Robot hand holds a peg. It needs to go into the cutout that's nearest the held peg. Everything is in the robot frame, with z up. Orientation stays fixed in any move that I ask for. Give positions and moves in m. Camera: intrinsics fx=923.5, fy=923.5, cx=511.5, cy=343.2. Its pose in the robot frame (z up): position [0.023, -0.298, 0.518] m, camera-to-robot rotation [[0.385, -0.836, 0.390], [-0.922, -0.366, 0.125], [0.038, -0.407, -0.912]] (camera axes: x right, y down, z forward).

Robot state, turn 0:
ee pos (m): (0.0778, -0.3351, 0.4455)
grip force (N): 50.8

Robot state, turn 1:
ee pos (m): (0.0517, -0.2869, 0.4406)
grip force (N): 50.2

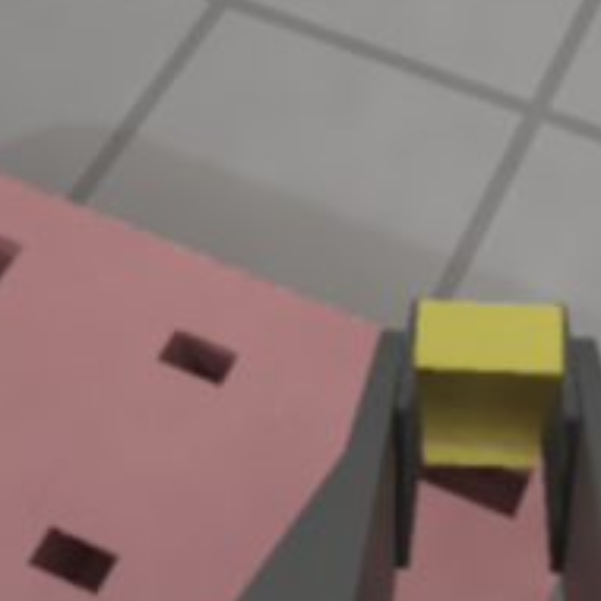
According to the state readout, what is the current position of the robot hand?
(0.0517, -0.2869, 0.4406)
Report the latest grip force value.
50.2 N
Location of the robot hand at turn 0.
(0.0778, -0.3351, 0.4455)
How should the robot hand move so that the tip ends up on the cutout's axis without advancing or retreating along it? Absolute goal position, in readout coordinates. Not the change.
(0.0499, -0.2869, 0.4406)
